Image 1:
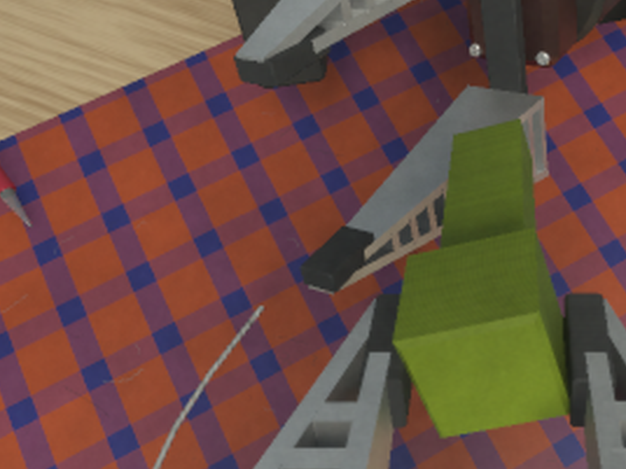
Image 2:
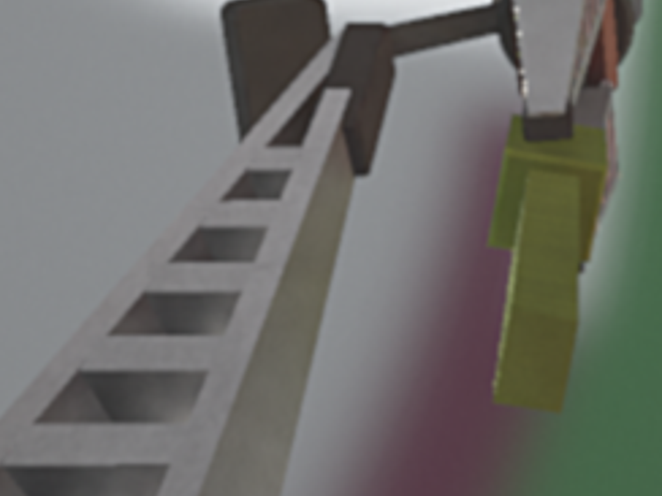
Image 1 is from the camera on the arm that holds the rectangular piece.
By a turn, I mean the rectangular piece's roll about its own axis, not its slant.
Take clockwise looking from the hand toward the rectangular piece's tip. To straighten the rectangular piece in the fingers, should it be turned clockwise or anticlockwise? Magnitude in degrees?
Clockwise, 15°
